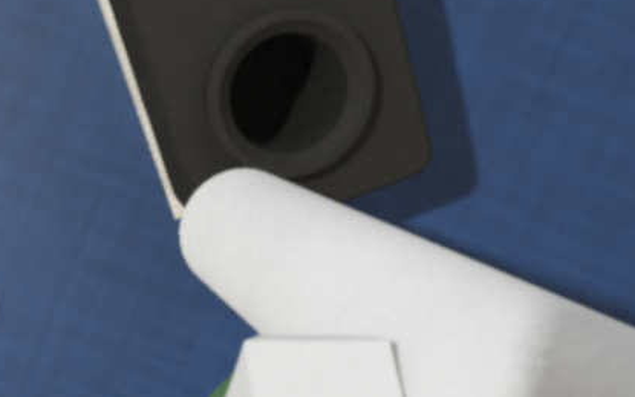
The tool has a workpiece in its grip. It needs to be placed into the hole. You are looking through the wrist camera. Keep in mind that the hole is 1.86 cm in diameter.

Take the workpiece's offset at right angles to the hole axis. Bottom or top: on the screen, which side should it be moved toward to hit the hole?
top
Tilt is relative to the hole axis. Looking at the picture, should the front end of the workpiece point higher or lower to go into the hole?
higher
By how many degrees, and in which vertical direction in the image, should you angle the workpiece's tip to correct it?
2° up
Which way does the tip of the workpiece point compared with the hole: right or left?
Left
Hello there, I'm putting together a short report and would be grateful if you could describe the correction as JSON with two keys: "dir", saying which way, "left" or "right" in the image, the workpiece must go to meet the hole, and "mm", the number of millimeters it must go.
{"dir": "right", "mm": 10.2}
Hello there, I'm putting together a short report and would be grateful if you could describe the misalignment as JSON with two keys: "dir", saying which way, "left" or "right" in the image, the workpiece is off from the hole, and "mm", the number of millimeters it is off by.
{"dir": "left", "mm": 10.2}
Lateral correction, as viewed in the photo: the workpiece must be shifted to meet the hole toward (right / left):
Right
